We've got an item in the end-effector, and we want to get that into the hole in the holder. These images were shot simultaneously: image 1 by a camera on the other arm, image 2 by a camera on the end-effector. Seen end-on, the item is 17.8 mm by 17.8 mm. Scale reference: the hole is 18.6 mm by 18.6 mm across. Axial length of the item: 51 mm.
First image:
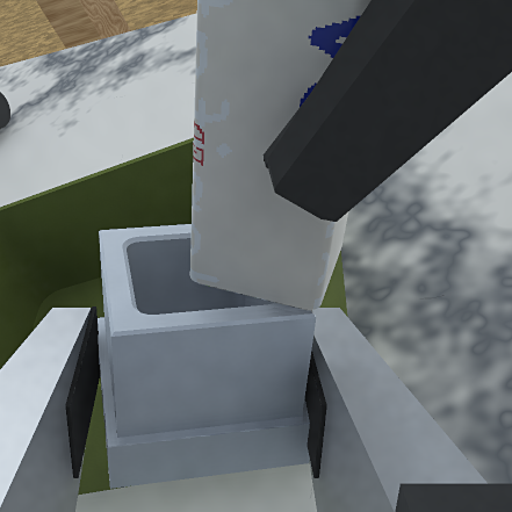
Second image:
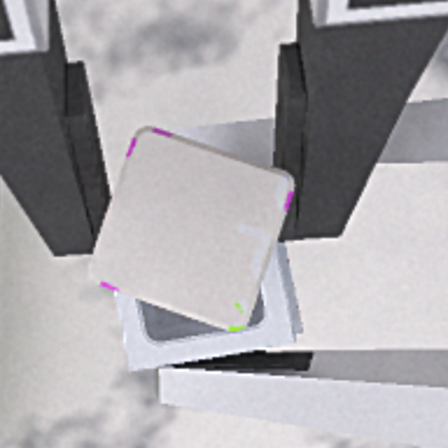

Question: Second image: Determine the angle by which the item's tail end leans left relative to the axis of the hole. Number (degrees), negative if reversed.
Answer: -4
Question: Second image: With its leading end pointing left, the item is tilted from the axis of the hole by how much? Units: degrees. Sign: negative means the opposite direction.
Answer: +4
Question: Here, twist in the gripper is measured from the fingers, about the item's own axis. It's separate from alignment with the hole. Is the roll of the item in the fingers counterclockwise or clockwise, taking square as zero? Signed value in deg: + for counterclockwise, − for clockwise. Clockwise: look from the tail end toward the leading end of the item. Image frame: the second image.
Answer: -23
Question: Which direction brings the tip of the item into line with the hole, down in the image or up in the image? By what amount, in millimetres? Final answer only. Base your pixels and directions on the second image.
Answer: down, 9.8 mm
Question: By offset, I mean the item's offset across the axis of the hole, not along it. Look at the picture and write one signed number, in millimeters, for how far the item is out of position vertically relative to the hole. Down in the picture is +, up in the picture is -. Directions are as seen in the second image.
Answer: -9.8 mm
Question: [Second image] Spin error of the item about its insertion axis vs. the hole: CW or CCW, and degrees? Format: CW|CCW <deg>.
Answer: CW 30
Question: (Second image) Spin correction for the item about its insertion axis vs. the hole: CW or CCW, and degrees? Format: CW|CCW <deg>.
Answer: CCW 30
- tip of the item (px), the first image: [268, 262]
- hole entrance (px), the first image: [197, 268]
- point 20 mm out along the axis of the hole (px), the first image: [201, 131]
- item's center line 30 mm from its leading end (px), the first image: [292, 47]
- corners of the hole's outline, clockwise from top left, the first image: [125, 239], [247, 230], [280, 300], [138, 313]
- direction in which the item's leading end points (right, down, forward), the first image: [-0.03, 0.80, 0.60]
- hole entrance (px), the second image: [195, 274]
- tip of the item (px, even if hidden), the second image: [190, 210]
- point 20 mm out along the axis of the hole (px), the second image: [187, 290]
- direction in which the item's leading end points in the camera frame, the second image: [0.11, 0.00, 0.99]
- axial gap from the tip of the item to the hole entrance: 0.8 mm
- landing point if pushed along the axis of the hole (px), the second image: [190, 210]
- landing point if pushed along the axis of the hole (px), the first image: [268, 267]
